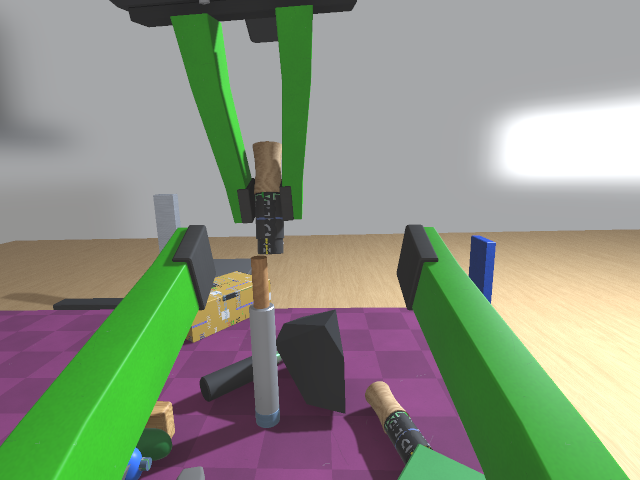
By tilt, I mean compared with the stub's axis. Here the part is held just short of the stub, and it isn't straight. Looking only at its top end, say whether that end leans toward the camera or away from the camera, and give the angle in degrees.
Away from the camera, 12°

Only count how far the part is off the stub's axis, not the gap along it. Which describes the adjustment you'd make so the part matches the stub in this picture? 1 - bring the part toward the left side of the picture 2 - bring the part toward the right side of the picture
1

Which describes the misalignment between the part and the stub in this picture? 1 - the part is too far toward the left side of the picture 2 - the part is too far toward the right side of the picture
2
